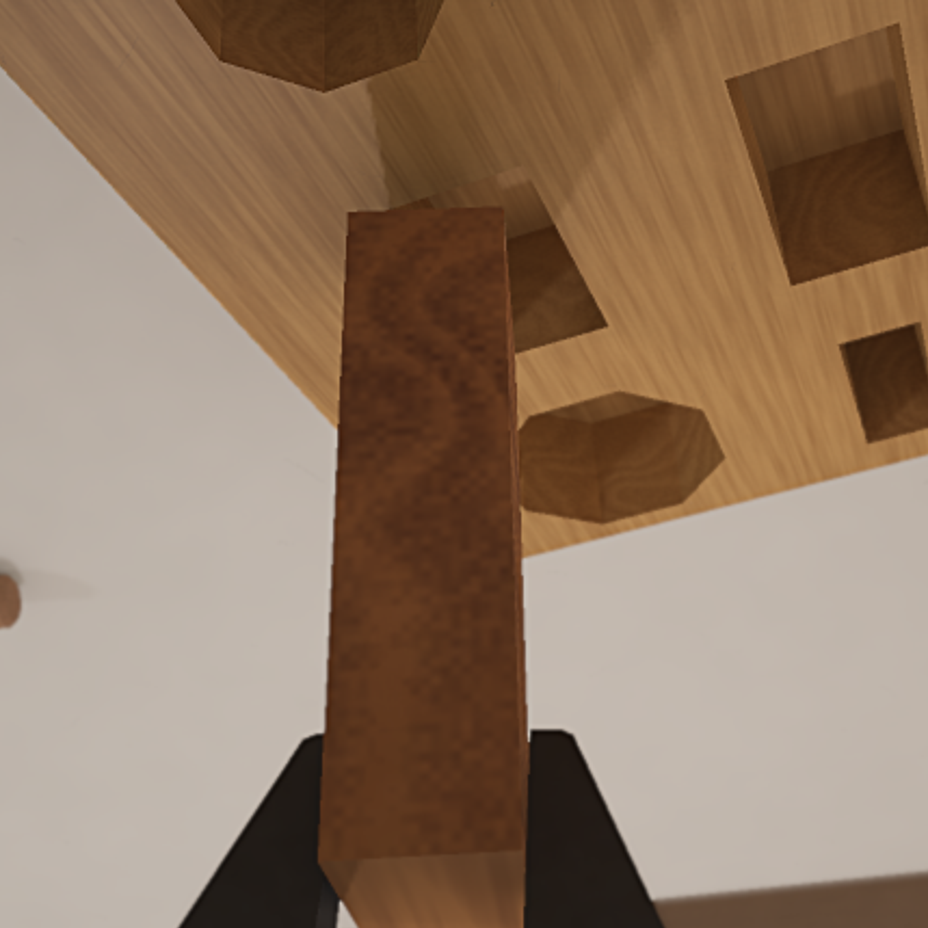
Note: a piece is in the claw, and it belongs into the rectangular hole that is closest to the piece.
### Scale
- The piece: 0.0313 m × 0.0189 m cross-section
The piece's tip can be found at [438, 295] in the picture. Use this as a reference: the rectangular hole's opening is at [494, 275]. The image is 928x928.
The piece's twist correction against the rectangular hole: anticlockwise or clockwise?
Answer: The twist correction is anticlockwise.

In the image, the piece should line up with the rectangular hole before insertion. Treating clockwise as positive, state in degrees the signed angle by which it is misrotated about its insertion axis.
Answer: +19°

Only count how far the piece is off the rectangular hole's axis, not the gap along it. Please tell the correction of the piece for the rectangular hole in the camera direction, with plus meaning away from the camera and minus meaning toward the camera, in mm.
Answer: +10.9 mm

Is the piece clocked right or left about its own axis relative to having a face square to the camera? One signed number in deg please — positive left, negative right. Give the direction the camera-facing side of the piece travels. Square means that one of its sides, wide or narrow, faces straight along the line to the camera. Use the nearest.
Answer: 6

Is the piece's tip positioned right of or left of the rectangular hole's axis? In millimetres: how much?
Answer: 7.8 mm left

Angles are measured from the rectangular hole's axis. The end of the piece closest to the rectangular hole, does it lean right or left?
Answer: It leans right.

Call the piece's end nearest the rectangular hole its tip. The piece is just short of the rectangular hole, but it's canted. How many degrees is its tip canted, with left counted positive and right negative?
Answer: -2°

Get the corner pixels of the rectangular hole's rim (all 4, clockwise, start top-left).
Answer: [363, 217], [523, 165], [609, 326], [469, 367]

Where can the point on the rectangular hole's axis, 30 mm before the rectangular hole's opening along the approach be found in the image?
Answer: [507, 446]

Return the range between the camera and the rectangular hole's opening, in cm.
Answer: 19.9 cm

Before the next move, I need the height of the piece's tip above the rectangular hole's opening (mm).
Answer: 12.8

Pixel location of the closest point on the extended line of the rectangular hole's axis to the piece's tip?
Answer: [499, 345]

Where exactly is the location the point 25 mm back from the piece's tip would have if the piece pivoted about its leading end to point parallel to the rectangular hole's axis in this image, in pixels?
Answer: [445, 451]

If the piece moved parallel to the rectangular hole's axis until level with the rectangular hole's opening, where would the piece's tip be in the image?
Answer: [435, 223]
